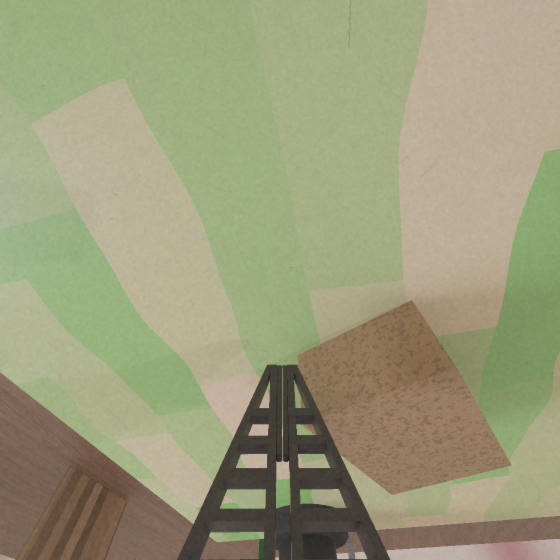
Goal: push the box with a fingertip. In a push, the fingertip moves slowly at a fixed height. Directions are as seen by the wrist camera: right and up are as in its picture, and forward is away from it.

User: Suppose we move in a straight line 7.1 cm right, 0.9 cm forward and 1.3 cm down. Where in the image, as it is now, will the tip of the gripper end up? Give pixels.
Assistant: (431, 389)

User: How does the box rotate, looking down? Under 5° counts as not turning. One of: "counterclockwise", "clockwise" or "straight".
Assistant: clockwise
